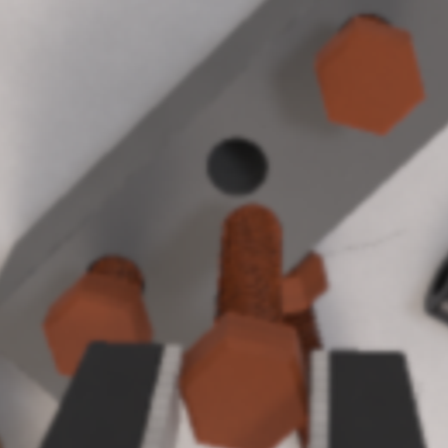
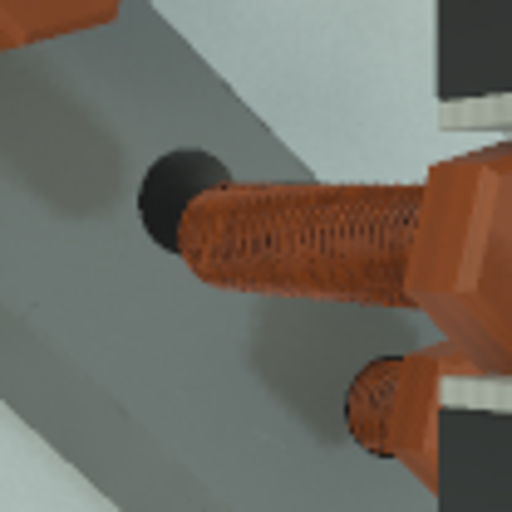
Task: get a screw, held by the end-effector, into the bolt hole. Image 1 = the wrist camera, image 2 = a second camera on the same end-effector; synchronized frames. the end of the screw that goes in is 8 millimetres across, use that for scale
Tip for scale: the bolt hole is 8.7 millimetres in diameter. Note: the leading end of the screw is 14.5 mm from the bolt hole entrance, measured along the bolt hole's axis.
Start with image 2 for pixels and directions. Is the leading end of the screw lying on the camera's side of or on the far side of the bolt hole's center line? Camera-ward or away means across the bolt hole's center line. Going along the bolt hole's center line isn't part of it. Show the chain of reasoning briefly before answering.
Image 2: tip at [226, 236], bolt hole at [189, 202]
Image 1: tip at [252, 230], bolt hole at [237, 167]
Let g be the gap along the axis, d the offset away from image 2's camera, and s the offset downward in image 2
s ≈ 2.7 mm
In image 2 it looks 2.5 mm out along the axis: 0.39 g + 0.92 d - 0.02 s = 2.5
In image 1 it looks 7.7 mm out along the axis: 0.35 g - 0.92 d - 0.17 s = 7.7
Solving: g = 14.5 mm, d = -3.4 mm
=> camera's side
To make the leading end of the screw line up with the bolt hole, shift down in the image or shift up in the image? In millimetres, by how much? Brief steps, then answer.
Tip at [226, 236], bolt hole at [189, 202]
Gap along the axis ≈ 14.5 mm
Pushed straight in, it lands at [150, 238]
Its miss has a component of 34.3 px down in the image
Scale that way ≈ 12.52 px/mm
Offset = 34.3 / 12.52 = 2.7 mm
=> up, 2.7 mm
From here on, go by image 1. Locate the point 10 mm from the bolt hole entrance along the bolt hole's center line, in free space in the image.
[232, 193]
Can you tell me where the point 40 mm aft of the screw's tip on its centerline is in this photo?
[246, 377]
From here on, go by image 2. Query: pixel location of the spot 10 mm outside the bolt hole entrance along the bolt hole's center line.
[241, 198]
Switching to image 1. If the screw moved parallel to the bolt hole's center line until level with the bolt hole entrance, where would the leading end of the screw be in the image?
[257, 190]
